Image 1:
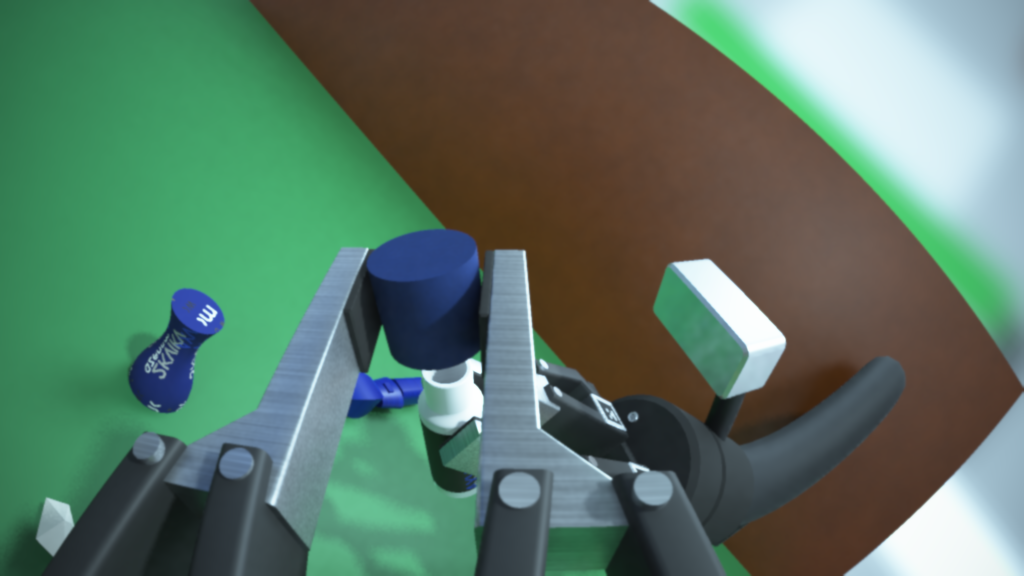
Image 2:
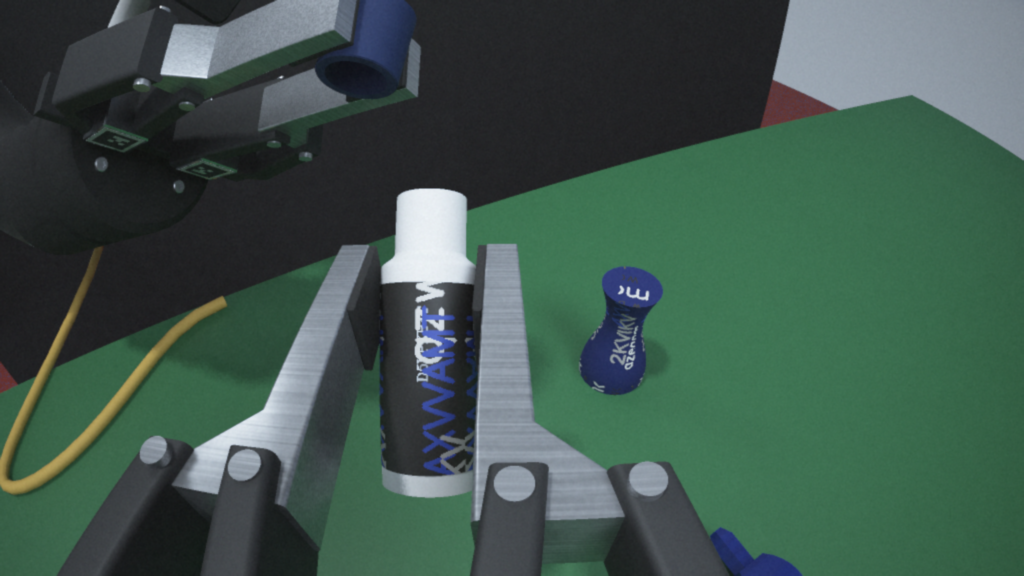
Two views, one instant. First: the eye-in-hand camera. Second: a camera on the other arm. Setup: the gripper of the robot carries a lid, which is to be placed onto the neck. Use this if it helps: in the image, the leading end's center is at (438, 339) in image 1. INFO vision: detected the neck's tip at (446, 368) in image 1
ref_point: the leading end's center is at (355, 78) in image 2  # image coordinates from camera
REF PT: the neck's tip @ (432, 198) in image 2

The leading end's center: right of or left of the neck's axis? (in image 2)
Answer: left

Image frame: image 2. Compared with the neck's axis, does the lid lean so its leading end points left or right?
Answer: left

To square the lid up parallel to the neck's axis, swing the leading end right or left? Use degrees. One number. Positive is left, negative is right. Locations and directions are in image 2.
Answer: -8.9

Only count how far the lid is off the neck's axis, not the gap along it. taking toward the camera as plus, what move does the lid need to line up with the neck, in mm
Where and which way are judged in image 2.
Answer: +8.8 mm
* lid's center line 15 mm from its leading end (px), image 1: (425, 274)
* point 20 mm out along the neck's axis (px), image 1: (440, 312)
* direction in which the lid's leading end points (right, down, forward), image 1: [0.09, 0.85, 0.52]
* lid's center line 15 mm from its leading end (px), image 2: (372, 28)
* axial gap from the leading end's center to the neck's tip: 30.7 mm
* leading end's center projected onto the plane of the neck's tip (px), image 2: (343, 205)
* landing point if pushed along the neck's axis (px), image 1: (449, 428)

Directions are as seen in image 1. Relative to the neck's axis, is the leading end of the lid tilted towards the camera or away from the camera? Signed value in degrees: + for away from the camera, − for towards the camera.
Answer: -7.8

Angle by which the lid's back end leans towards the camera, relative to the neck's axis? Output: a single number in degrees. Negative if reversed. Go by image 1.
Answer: -7.8
